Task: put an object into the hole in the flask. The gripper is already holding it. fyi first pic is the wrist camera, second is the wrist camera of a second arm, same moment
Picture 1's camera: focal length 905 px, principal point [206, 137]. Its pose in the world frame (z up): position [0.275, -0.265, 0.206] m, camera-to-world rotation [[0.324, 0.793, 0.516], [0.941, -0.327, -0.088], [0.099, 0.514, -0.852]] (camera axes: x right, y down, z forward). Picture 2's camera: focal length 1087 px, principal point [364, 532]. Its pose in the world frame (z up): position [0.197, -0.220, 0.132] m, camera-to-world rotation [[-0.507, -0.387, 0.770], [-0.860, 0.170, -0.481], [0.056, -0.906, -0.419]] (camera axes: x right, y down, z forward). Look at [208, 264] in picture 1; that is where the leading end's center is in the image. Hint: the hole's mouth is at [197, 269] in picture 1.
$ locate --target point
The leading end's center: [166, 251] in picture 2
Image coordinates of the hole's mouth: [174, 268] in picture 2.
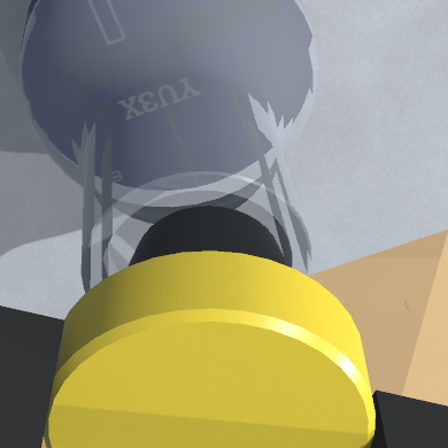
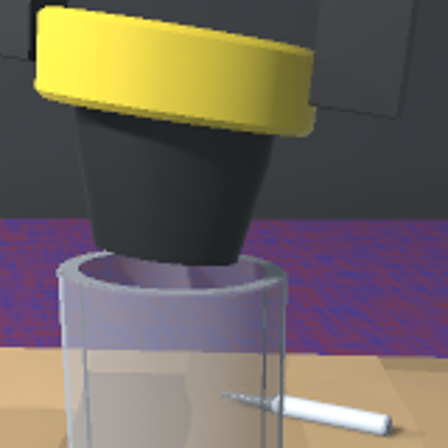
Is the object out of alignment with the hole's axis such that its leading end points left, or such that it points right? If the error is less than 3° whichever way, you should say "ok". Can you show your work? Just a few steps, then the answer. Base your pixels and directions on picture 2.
Leading end at [166, 251]
30 mm back along its center line: [182, 45]
If it were straight, that would be at [162, 43]
The difference has a component of 20.3 px right
At about 6.94 px/mm, that's 20.3 / 6.94 = 2.9 mm
Its tail end leans asin(2.9 / 30) = 6° that way, so its leading end points left
Answer: left

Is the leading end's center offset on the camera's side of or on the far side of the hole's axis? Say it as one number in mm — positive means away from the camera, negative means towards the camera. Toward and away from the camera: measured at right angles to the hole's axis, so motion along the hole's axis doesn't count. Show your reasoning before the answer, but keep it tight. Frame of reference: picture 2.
Picture 2: leading end at [166, 251], hole at [174, 268]
Picture 1: leading end at [208, 264], hole at [197, 269]
Let g be the gap along the axis, d the offset away from picture 2's camera, and s the offset to the right in picture 2
s ≈ -1.1 mm
In picture 2 it looks 2.6 mm out along the axis: 0.98 g + 0.2 d = 2.6
In picture 1 it looks -0.6 mm out along the axis: 0.64 g + 0.76 d - 0.11 s = -0.6
Solving: g = 3.4 mm, d = -3.8 mm
Answer: -3.8

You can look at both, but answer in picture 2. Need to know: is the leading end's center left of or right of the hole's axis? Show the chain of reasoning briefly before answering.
Leading end at [166, 251], hole at [174, 268]
Gap along the axis ≈ 3.4 mm
Pushed straight in, it lands at [167, 273]
Its miss has a component of 7.2 px left
Scale that way ≈ 6.33 px/mm
Offset = 7.2 / 6.33 = 1.1 mm
Answer: left

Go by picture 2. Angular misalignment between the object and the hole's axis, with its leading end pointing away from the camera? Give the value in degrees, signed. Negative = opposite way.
-2
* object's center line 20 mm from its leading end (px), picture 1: [208, 363]
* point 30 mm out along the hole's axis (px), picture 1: [218, 417]
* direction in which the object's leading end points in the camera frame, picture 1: [0.00, -0.54, 0.84]
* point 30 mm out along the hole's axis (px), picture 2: [170, 68]
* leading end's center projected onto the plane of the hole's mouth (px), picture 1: [205, 250]
